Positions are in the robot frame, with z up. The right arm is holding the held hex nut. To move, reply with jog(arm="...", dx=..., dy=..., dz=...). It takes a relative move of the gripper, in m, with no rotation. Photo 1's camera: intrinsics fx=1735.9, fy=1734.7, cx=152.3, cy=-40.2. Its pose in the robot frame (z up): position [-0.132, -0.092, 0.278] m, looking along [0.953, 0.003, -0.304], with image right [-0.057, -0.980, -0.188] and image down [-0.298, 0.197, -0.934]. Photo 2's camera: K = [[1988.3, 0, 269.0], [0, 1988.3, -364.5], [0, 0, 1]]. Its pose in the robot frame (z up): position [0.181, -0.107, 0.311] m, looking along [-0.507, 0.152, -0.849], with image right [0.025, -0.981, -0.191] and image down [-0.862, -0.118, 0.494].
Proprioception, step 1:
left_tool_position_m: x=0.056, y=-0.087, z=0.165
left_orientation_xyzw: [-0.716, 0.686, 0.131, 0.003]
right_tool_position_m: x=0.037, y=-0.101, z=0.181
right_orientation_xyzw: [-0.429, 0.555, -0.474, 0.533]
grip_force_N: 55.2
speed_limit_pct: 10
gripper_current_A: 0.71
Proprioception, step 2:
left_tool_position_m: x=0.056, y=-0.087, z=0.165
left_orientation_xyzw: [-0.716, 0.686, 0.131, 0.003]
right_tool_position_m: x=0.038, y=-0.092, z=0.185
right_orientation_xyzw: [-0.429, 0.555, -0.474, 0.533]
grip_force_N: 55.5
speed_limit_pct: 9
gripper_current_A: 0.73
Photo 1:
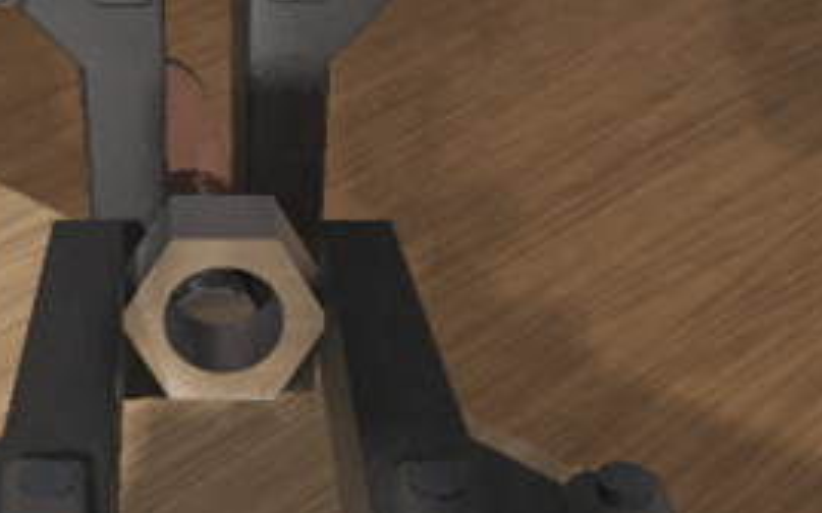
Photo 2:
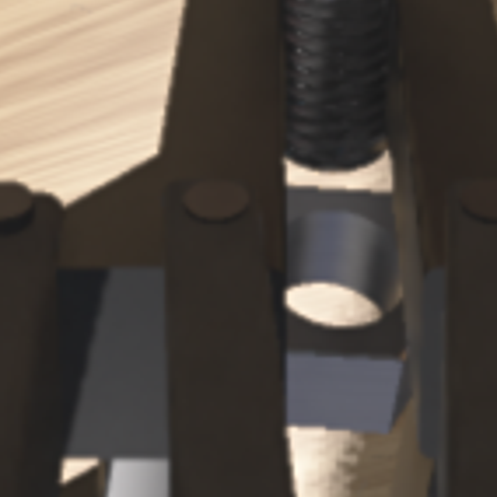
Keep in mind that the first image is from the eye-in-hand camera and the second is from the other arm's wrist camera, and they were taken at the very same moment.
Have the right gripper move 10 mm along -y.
jog(arm="right", dx=0.000, dy=-0.010, dz=0.000)
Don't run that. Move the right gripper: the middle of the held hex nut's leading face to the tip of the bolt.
jog(arm="right", dx=0.005, dy=0.002, dz=-0.011)
